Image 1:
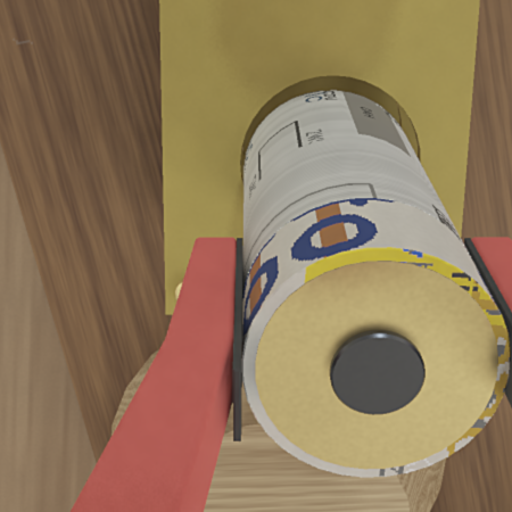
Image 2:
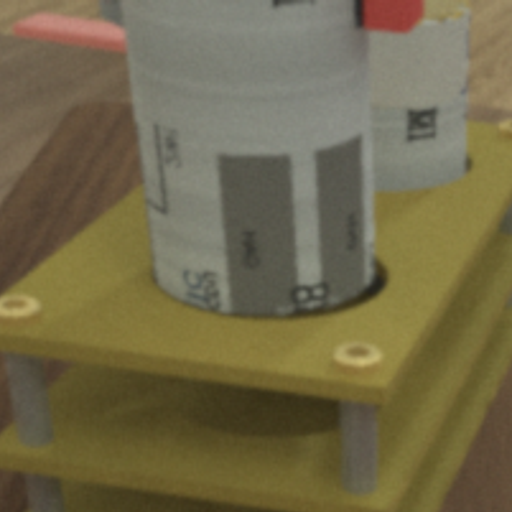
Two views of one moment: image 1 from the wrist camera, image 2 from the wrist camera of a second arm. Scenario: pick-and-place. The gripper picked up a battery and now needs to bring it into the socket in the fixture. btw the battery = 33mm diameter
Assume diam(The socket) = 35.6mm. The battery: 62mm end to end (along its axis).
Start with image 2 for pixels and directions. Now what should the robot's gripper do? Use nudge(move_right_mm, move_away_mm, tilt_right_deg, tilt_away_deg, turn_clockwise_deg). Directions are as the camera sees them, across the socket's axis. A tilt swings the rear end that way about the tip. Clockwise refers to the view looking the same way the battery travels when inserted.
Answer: nudge(0.9, 0.9, 1, 2, 0)
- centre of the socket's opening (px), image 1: [330, 162]
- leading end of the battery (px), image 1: [328, 169]
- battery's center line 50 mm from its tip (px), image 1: [363, 317]
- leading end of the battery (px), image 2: [265, 270]
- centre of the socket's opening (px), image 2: [271, 272]
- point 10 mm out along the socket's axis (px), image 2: [268, 207]
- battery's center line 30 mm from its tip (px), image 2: [250, 64]
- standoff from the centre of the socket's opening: 0.7 mm
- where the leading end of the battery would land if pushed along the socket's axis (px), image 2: [265, 275]
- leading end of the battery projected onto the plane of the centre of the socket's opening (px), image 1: [327, 168]
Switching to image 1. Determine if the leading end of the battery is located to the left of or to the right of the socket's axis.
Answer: left
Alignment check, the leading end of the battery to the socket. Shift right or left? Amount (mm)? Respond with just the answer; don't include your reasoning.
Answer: right, 0.8 mm
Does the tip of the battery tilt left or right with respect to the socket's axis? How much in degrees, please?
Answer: right, 1 degree
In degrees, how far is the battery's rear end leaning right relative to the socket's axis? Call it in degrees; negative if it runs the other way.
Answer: -1
